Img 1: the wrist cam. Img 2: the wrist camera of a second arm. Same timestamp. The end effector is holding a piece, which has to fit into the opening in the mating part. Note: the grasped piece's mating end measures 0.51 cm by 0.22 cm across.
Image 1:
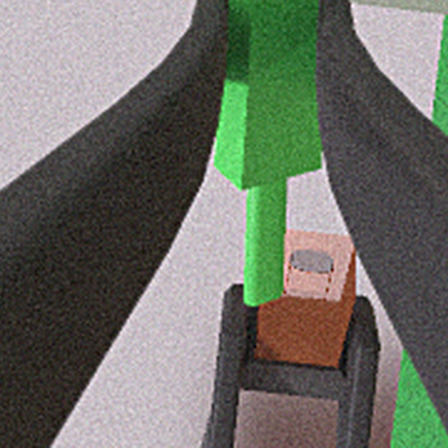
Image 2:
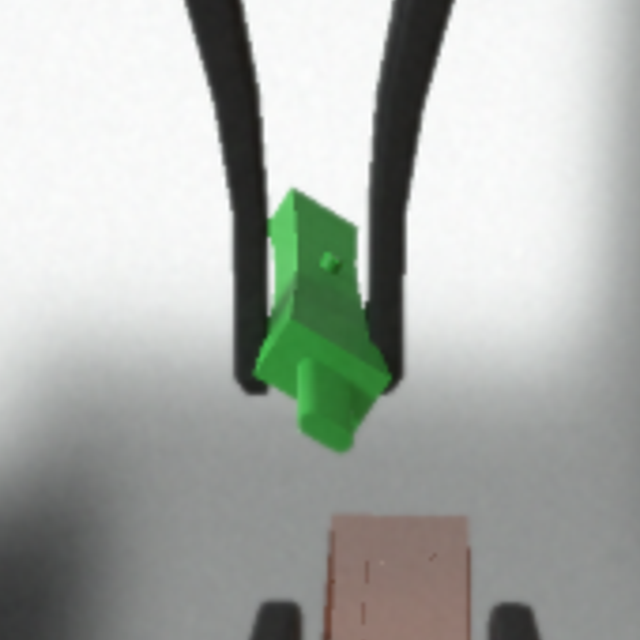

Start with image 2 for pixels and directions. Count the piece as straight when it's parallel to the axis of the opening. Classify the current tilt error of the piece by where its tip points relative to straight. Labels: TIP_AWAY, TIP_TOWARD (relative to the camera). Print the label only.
TIP_TOWARD
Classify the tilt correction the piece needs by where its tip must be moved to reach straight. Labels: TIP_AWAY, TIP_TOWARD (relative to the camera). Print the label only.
TIP_AWAY
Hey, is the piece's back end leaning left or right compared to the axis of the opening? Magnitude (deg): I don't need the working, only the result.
3° left
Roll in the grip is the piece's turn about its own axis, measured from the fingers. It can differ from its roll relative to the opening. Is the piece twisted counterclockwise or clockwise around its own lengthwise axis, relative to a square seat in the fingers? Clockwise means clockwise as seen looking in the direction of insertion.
Counterclockwise
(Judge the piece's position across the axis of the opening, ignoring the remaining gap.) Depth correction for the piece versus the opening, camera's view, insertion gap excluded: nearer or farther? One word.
farther
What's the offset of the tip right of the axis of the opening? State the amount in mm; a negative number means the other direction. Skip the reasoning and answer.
-6.5
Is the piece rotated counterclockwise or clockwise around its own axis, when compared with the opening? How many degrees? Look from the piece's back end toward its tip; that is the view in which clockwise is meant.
33° counterclockwise
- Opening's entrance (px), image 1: [312, 260]
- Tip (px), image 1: [263, 296]
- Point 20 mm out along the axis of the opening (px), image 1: [333, 163]
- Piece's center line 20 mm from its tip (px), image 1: [269, 137]
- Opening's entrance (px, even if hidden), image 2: [400, 549]
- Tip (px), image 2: [326, 432]
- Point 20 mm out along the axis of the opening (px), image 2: [404, 384]
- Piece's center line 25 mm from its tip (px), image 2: [321, 351]
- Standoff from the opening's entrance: 5.0 mm
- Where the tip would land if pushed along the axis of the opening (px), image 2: [322, 477]
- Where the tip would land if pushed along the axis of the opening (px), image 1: [259, 319]
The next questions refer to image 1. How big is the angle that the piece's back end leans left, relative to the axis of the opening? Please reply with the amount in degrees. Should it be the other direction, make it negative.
8
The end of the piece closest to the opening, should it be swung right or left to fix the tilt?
It should be swung left.
